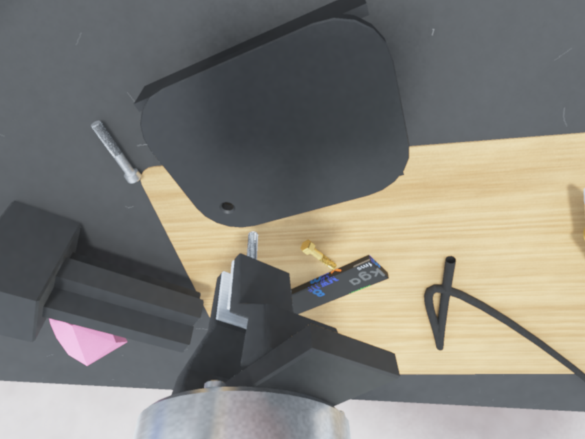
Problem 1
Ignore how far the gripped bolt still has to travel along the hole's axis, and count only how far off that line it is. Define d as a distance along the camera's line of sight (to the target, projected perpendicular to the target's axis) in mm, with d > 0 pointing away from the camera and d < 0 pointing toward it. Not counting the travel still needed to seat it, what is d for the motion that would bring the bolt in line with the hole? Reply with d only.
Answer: -4.5

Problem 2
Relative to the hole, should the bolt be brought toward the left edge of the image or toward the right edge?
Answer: It should be brought toward the left edge.

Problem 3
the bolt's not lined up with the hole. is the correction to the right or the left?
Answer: to the left

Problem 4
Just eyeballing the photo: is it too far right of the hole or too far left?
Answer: It's too far right.
